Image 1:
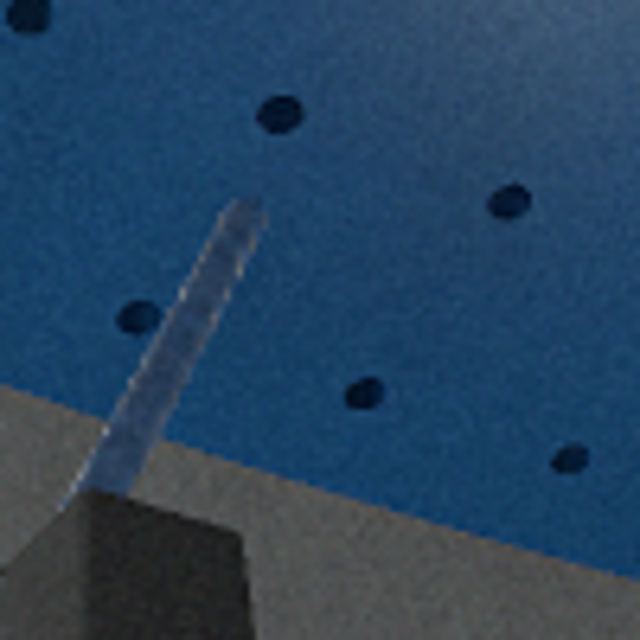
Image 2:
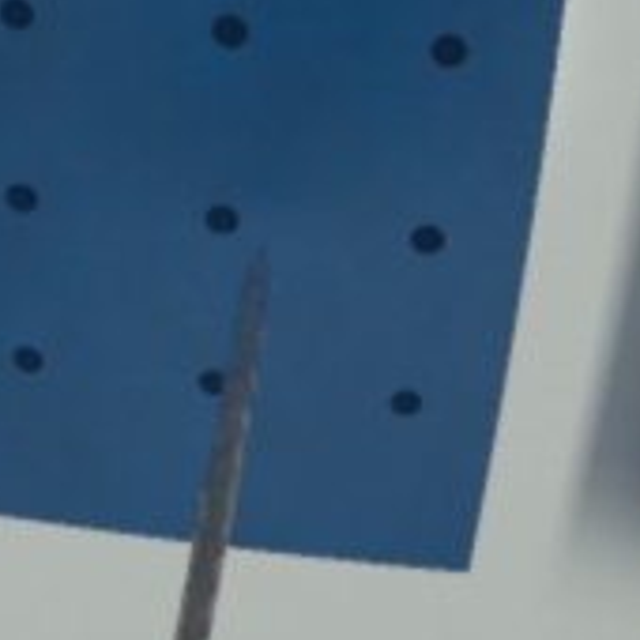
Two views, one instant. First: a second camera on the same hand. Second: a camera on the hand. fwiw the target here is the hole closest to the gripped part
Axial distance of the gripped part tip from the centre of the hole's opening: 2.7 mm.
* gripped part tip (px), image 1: (256, 194)
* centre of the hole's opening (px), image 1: (280, 115)
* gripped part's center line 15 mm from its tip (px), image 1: (189, 324)
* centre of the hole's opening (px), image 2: (221, 219)
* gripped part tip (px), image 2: (263, 245)
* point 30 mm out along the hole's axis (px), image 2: (142, 513)
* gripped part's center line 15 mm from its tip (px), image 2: (227, 447)
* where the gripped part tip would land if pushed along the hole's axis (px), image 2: (268, 224)
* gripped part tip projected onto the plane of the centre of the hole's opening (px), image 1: (247, 163)
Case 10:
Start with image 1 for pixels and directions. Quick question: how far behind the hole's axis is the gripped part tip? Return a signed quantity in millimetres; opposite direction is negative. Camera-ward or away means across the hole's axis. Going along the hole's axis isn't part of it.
2.3
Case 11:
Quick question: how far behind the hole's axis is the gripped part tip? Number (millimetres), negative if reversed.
2.3
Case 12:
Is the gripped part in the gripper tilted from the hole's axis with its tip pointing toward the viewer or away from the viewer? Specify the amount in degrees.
19.1 degrees away
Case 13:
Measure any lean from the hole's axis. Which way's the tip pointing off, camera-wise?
Away from the camera.
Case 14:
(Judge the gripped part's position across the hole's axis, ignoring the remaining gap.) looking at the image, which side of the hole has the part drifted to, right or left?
left
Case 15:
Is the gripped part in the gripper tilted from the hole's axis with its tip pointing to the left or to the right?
right
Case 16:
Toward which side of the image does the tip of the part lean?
Right
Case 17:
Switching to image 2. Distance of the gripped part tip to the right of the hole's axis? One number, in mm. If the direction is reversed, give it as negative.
3.2
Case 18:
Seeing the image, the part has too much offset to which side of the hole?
The right
